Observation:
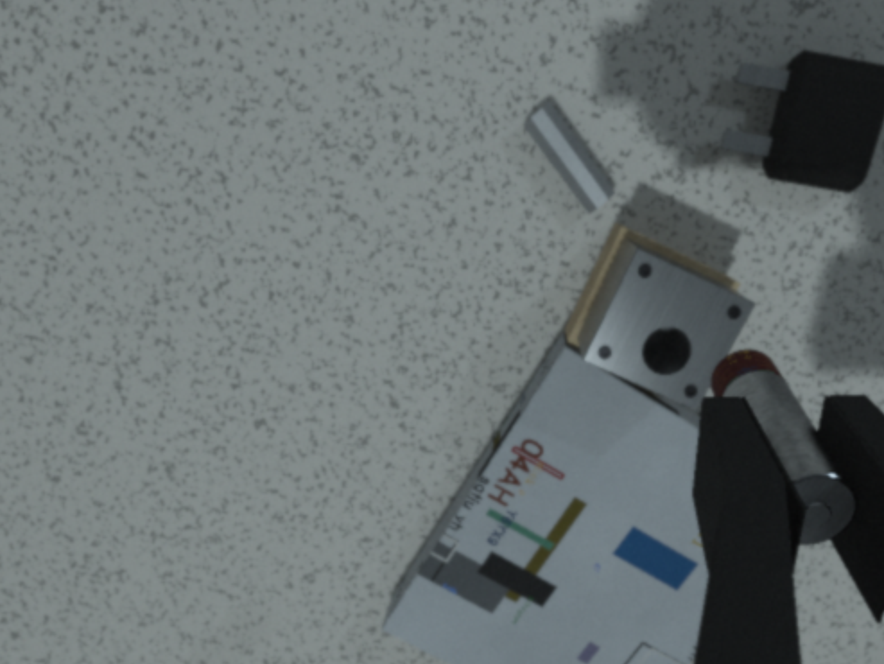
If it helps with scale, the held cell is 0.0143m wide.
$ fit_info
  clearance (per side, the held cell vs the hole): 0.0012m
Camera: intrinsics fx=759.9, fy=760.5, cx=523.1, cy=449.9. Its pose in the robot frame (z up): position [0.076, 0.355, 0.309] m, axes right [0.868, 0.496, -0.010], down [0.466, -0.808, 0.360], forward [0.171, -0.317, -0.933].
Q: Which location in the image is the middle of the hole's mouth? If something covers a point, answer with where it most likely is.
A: x=666, y=351

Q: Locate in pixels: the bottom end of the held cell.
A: x=743, y=378

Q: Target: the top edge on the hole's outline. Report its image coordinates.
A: x=668, y=326

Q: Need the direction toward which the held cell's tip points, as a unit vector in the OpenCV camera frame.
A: [0.02, -0.51, 0.86]

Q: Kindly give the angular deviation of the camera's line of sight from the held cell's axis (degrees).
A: 29

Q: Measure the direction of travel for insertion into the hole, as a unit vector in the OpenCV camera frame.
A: [0.01, -0.36, 0.93]

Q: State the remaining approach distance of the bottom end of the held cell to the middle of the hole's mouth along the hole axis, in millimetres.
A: 90.5 mm

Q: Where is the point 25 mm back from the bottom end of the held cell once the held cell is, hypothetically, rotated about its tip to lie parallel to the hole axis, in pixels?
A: x=777, y=415

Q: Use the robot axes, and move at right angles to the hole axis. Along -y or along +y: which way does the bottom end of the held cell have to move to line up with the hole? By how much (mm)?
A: 14.1 mm -y

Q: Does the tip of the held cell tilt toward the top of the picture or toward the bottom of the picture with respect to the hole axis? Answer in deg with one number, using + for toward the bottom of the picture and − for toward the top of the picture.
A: -10

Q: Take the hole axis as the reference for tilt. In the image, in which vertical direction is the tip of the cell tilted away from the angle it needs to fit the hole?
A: Up

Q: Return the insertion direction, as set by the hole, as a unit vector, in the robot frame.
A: [0.00, 0.00, -1.00]

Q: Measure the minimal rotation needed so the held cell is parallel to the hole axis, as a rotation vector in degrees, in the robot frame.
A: [-9, -4, 0]

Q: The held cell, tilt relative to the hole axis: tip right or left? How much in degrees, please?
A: 1° right

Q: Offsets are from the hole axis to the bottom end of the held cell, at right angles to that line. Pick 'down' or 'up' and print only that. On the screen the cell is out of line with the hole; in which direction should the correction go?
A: down

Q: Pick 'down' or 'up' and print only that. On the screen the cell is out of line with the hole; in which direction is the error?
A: up
